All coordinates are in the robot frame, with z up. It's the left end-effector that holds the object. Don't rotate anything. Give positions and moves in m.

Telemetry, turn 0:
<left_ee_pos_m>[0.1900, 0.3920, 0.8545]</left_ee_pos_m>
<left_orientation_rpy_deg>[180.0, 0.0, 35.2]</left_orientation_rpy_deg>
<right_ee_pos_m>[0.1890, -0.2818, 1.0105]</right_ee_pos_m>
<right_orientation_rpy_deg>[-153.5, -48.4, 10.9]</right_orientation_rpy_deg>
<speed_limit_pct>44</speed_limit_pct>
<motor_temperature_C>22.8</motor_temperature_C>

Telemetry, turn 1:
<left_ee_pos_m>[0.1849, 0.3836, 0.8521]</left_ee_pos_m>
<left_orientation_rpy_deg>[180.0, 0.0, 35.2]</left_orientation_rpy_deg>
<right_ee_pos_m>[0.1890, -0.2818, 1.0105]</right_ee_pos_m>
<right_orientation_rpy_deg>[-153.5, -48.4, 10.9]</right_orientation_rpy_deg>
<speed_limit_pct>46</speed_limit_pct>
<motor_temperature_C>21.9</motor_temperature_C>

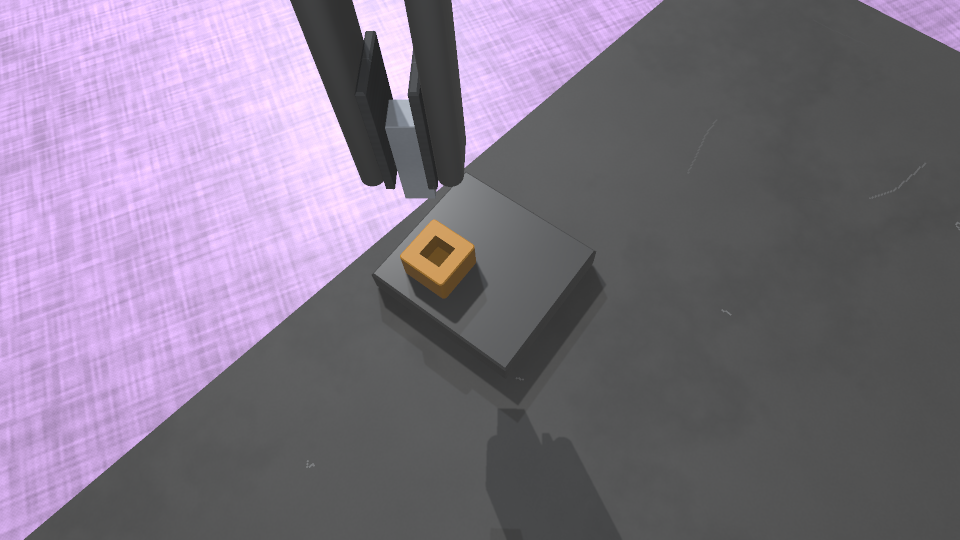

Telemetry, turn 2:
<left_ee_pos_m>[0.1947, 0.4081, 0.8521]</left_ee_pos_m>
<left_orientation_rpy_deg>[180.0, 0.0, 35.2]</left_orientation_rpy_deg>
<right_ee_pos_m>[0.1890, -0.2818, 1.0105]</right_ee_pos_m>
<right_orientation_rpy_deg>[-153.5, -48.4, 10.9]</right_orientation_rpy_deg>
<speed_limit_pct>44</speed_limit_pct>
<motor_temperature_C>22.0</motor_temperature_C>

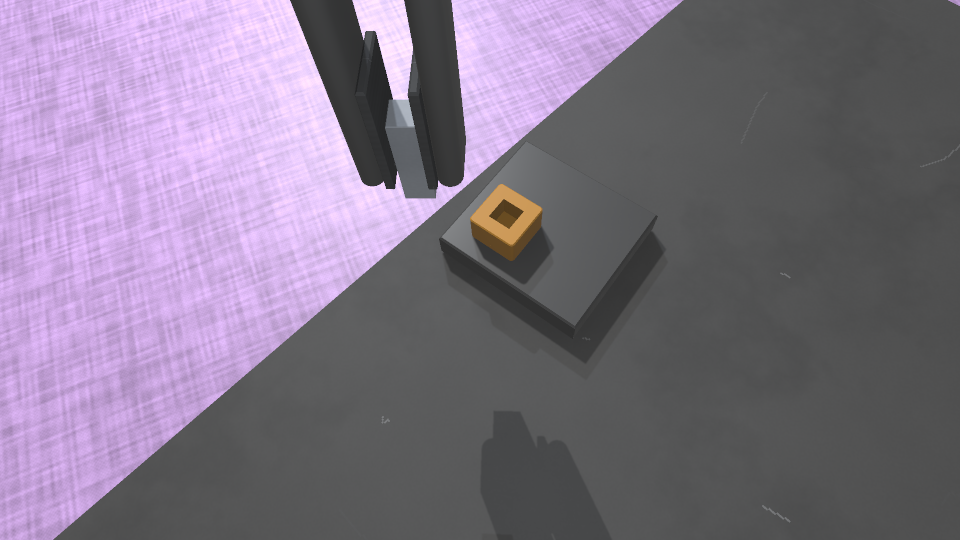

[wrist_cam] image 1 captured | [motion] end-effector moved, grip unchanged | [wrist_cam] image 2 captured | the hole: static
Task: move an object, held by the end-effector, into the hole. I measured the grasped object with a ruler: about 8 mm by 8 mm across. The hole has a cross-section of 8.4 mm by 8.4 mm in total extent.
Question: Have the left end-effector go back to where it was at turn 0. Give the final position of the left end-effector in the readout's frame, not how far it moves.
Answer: [0.1900, 0.3920, 0.8545]

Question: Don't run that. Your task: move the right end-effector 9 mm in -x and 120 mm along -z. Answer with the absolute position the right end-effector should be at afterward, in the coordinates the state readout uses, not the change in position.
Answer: [0.1800, -0.2818, 0.8905]
